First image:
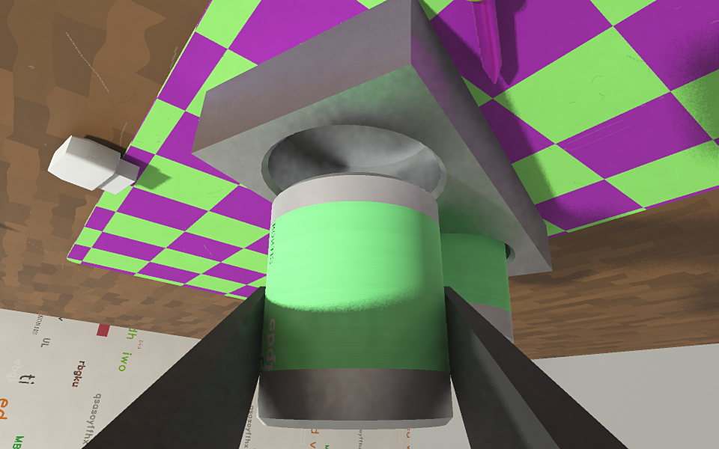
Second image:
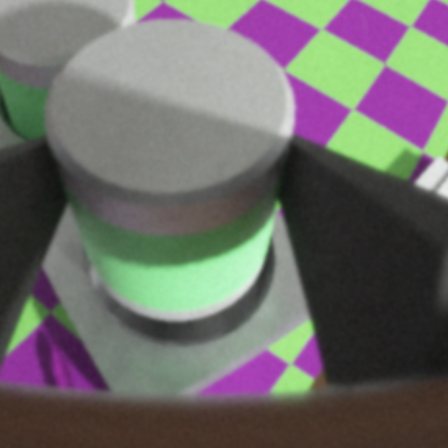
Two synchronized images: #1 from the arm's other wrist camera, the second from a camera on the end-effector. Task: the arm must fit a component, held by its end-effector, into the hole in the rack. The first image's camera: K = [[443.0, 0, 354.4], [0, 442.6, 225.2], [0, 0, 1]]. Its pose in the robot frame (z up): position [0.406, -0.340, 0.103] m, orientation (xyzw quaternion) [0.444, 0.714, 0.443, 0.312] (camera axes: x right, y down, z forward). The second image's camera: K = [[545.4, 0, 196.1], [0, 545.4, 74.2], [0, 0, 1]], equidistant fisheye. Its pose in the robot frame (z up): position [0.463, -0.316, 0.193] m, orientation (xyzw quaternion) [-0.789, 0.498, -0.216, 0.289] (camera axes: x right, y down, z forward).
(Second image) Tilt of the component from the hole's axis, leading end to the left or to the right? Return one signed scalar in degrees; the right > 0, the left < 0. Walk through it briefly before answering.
Leading end at [177, 240]
50 mm back along its center line: [171, 141]
If it were straight, that would be at [182, 151]
The difference has a component of 11.6 px to the left
At about 4.22 px/mm, that's 11.6 / 4.22 = 2.7 mm
Its tail end leans asin(2.7 / 50) = 3° that way, so its leading end points to the right
Final answer: 3

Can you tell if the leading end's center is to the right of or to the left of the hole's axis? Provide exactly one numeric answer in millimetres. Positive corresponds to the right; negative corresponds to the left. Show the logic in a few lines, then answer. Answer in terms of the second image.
Leading end at [177, 240], hole at [179, 253]
Gap along the axis ≈ 10.1 mm
Pushed straight in, it lands at [176, 253]
Its miss has a component of 3.0 px to the left
Scale that way ≈ 3.06 px/mm
Offset = 3.0 / 3.06 = 1.0 mm
Final answer: -1.0

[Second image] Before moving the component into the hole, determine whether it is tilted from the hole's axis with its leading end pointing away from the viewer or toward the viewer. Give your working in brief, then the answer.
Leading end at [177, 240]
50 mm back along its center line: [171, 141]
If it were straight, that would be at [182, 151]
The difference has a component of 9.5 px away from the viewer
At about 3.46 px/mm, that's 9.5 / 3.46 = 2.7 mm
Its tail end leans asin(2.7 / 50) = 3° that way, so its leading end points toward the viewer
Final answer: toward
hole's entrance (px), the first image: [353, 181]
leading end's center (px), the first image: [354, 207]
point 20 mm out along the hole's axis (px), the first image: [350, 234]
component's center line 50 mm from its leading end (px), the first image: [354, 361]
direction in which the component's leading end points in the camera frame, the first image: [0.00, -0.93, 0.36]
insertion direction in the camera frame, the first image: [0.05, -0.91, 0.41]
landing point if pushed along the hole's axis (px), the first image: [356, 181]
